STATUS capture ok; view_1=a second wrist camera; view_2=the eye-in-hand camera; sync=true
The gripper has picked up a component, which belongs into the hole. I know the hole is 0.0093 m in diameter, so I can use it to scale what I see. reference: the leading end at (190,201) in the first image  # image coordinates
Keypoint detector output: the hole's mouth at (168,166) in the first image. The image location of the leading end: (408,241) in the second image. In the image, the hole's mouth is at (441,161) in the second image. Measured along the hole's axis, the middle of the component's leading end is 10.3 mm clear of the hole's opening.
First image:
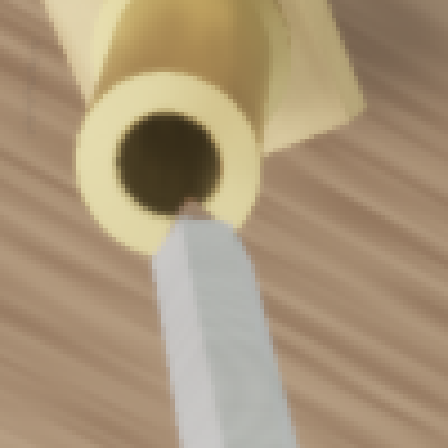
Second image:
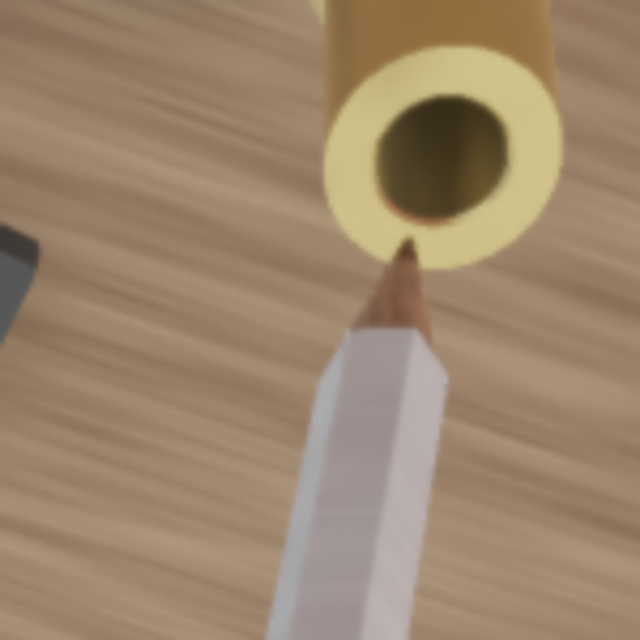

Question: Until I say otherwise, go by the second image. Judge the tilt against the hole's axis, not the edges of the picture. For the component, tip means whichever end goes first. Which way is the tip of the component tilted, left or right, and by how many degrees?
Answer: Right, 6 degrees

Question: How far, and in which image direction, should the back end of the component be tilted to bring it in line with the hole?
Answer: 6° to the right
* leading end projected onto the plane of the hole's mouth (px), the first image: (195,171)
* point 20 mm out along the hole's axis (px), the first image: (155,226)
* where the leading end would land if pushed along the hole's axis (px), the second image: (406,163)
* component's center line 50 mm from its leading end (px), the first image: (231,404)
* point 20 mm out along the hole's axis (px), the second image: (448,318)
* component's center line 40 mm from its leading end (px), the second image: (344,592)

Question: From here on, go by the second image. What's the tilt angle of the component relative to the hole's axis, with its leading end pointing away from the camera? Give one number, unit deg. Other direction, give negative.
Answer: 1
